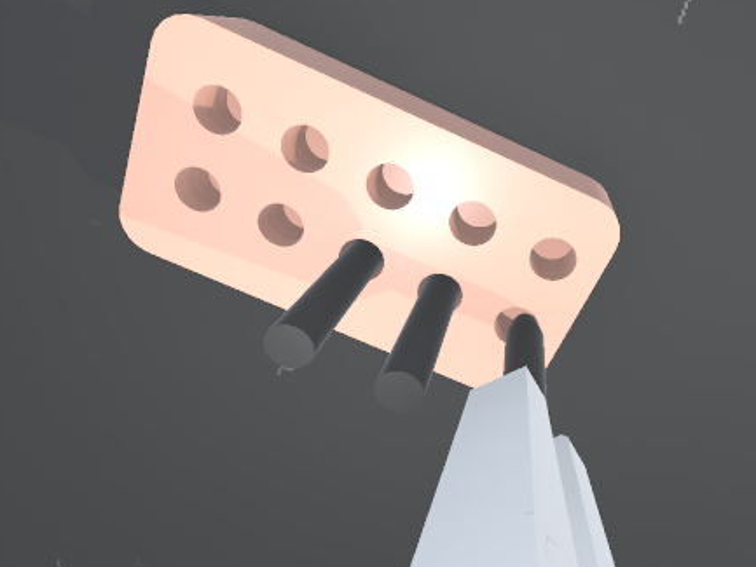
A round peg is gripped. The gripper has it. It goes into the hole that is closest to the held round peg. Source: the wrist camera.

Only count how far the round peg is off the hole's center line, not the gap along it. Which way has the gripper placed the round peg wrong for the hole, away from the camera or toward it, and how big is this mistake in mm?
Toward the camera, 1.4 mm.

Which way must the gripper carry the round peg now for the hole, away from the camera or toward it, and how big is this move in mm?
Away from the camera, 1.4 mm.

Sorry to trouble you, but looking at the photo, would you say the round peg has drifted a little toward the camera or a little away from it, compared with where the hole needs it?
toward

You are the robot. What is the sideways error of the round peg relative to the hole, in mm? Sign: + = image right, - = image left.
+1.8 mm

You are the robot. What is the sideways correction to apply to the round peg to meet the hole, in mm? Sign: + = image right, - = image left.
-1.8 mm

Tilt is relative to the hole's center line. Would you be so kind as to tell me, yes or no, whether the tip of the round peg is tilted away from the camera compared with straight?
No

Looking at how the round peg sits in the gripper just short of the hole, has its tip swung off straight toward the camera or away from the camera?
Its tip has swung 3.8° toward the camera.
